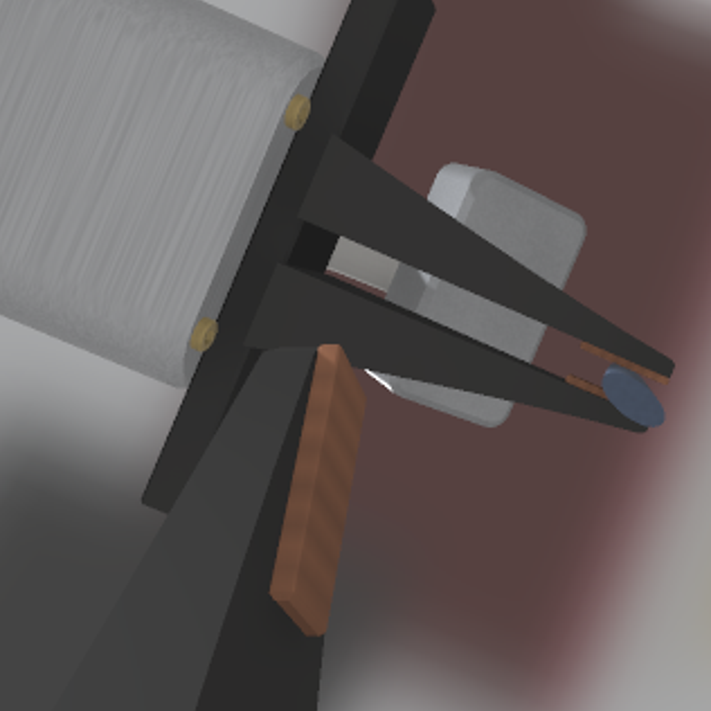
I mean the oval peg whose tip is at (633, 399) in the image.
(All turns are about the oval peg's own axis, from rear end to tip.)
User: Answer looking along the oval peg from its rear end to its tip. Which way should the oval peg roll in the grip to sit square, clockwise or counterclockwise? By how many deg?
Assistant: Clockwise, 15°
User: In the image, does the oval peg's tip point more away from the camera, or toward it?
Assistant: Toward
